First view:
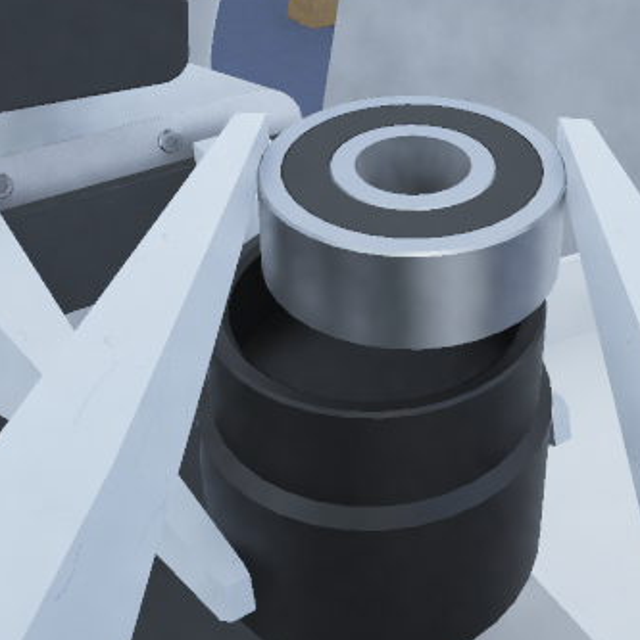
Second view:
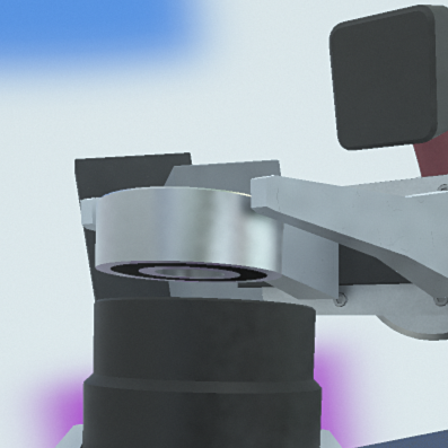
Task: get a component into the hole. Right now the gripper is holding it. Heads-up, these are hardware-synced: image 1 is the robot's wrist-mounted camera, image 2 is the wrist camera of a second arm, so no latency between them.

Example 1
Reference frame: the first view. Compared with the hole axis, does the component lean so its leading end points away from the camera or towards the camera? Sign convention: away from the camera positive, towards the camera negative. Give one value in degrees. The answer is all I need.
0

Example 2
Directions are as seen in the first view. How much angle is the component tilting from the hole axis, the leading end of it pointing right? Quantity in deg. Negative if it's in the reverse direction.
0
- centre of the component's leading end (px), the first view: (412, 250)
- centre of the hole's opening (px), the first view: (377, 291)
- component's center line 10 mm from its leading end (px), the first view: (413, 169)
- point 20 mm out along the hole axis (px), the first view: (378, 130)
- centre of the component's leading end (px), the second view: (189, 273)
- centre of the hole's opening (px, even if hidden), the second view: (206, 305)
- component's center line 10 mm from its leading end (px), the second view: (191, 213)
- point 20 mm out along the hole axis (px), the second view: (209, 184)
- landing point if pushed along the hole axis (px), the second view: (189, 306)
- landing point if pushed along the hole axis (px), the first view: (411, 293)
